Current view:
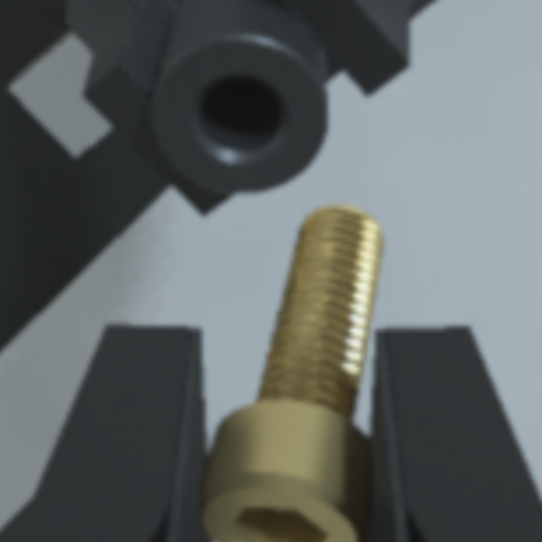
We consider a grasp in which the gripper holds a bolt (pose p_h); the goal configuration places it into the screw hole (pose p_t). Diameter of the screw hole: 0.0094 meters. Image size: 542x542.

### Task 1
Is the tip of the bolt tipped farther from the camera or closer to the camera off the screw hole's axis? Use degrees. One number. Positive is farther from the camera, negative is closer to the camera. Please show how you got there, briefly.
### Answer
If it were straight, the bolt would be seen about 33° from end-on
It's seen about 42° from end-on
Its tail end leans 42 - 33 = 9° farther from the camera, so its tip points closer to the camera
=> -9
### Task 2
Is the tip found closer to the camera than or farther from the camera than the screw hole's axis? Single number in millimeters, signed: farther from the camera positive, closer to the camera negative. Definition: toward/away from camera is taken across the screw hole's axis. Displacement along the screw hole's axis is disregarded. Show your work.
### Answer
Tip at (341, 235), screw hole at (239, 119)
Gap along the axis ≈ 25.7 mm
Pushed straight in, it lands at (332, 111)
Its miss has a component of 8.6 px closer to the camera
Scale that way ≈ 8.01 px/mm
Offset = 8.6 / 8.01 = 1.1 mm
=> -1.1
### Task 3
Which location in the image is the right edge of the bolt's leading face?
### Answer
(383, 239)
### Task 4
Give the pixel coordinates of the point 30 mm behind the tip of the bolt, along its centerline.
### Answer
(285, 503)
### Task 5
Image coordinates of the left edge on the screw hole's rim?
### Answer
(198, 118)
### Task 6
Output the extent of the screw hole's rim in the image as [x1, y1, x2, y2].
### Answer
[198, 81, 281, 156]
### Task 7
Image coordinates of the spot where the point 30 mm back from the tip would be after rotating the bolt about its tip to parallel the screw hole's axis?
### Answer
(358, 466)
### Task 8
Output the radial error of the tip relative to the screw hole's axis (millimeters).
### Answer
10.4 mm
